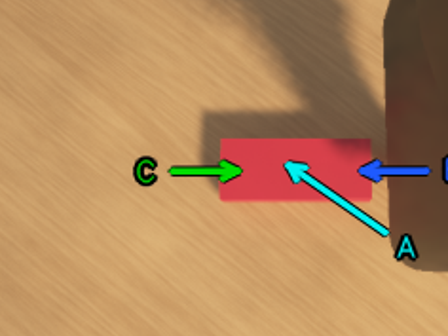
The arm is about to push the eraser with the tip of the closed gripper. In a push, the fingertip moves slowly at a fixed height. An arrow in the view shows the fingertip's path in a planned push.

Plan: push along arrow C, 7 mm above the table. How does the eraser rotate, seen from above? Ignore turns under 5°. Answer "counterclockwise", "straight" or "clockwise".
straight
